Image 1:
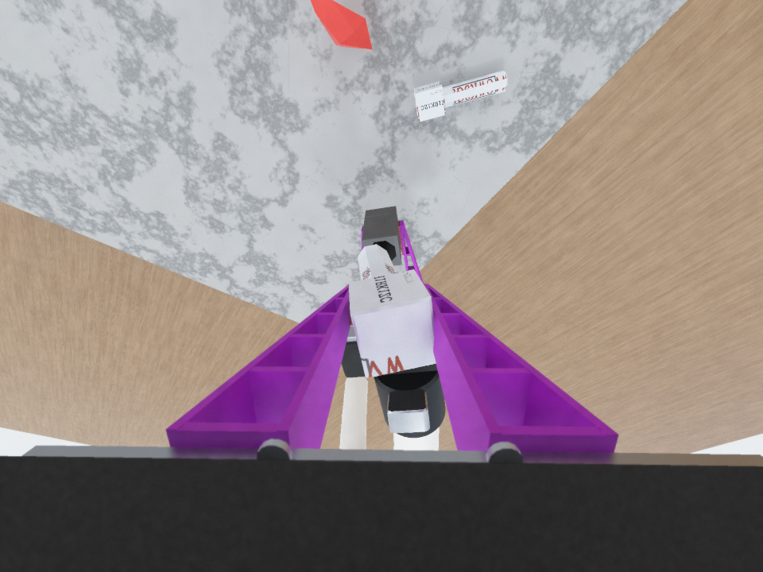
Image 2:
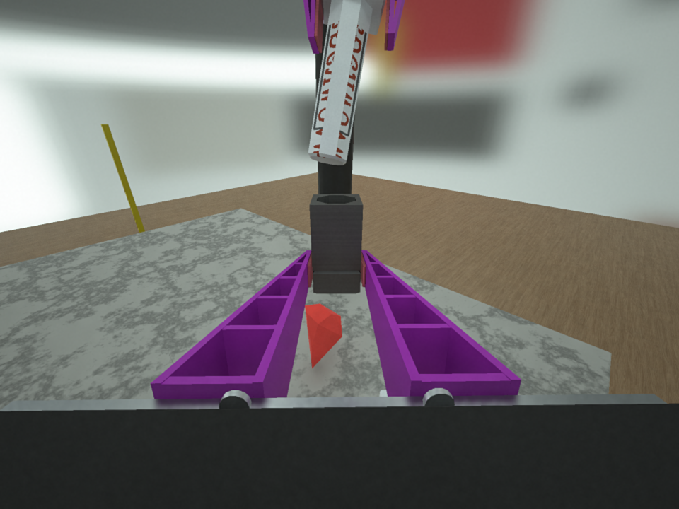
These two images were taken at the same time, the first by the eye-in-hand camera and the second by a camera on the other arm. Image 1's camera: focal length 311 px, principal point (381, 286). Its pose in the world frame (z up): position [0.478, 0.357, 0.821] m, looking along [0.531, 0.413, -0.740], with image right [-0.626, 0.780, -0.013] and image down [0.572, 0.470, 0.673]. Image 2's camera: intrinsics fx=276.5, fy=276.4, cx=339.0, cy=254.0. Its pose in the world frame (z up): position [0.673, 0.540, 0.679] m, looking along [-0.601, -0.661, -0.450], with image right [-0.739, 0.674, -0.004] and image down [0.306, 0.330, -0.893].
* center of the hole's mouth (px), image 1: (382, 252)
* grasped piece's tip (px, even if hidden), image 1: (373, 258)
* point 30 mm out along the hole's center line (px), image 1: (381, 278)
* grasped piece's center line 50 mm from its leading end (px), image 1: (381, 288)
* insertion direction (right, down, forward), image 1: [0.02, -0.63, 0.77]
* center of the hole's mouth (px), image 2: (336, 199)
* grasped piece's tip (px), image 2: (327, 160)
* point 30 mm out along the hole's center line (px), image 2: (335, 134)
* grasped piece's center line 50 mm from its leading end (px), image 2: (344, 53)
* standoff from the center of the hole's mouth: 0.0177 m
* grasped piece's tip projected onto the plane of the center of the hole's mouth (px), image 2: (327, 195)
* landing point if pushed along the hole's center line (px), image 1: (374, 244)

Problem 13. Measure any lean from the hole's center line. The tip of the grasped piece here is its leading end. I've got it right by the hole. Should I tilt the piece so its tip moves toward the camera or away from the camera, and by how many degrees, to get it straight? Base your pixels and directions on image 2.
Tip away from the camera, 15.1°

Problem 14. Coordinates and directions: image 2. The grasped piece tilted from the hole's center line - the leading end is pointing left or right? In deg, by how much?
left, 10.4°

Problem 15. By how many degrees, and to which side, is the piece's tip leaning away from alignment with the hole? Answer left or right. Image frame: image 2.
10.4 degrees, left

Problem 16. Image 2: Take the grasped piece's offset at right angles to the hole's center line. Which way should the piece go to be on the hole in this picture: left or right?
right

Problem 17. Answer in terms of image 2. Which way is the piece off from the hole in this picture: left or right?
left

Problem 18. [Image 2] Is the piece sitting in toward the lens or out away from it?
out

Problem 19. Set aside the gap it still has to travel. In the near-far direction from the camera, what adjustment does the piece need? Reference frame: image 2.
Move it nearer the camera.
